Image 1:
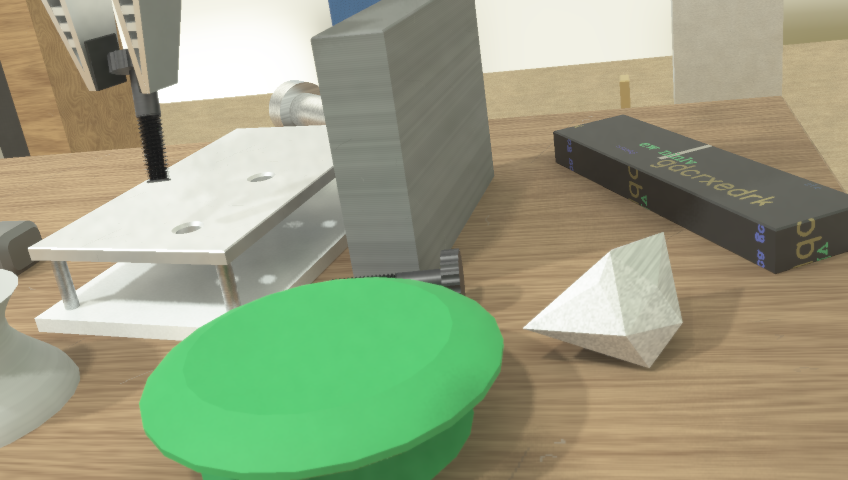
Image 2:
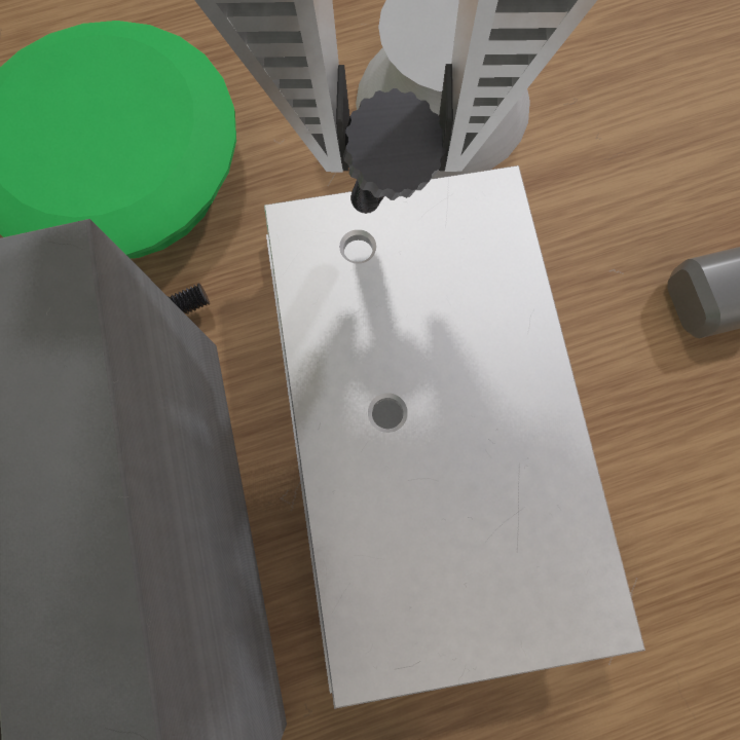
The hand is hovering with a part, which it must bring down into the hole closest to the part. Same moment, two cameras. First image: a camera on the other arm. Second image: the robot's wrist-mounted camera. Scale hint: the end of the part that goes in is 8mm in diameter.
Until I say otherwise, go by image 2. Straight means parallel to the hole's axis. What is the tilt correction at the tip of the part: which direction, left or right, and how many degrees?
Right, 8°

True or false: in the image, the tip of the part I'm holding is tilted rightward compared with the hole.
False

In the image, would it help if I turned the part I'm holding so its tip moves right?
Yes

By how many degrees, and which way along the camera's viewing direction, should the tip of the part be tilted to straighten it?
16° toward the camera

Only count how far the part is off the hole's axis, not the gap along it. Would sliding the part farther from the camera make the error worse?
Yes

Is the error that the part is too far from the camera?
Yes

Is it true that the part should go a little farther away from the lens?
No

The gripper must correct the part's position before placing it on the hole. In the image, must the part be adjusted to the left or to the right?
To the left
